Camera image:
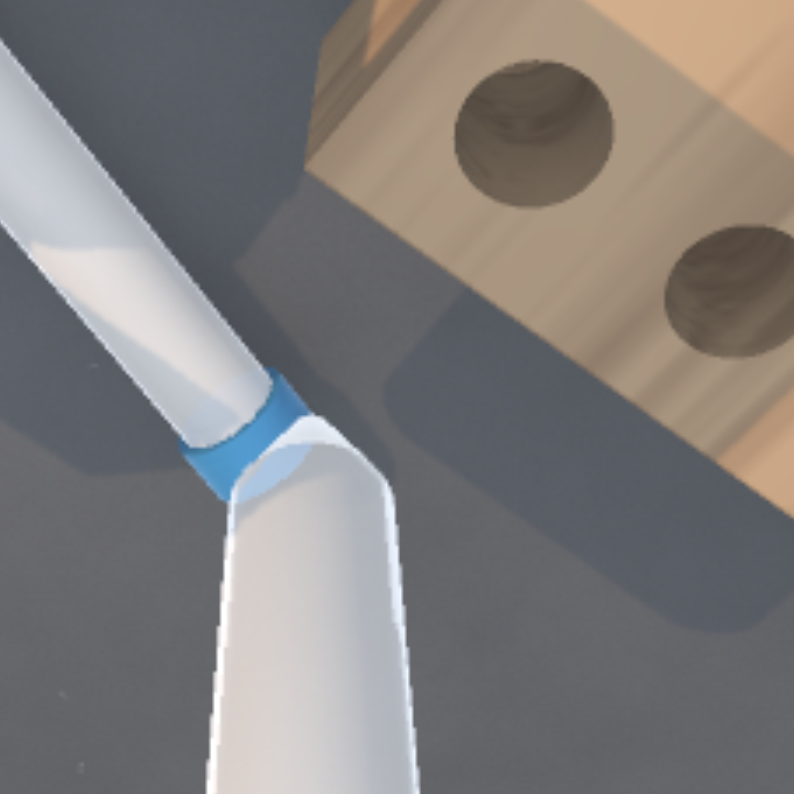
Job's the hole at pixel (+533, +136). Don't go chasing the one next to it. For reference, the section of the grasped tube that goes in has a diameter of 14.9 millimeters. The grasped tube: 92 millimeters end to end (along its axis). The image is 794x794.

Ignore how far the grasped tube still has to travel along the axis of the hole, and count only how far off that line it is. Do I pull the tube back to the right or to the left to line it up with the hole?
right
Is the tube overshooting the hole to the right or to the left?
left
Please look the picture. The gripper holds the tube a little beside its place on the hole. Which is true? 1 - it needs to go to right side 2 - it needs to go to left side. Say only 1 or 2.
1
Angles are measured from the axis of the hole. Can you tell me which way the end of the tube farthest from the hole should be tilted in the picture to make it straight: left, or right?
Left
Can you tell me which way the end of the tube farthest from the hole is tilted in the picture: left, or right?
Right
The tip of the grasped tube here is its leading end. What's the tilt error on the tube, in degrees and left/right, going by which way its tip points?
3° left
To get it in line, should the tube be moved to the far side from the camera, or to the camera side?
To the camera side, 21 mm.
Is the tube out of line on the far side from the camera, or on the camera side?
On the far side from the camera, 21 mm.
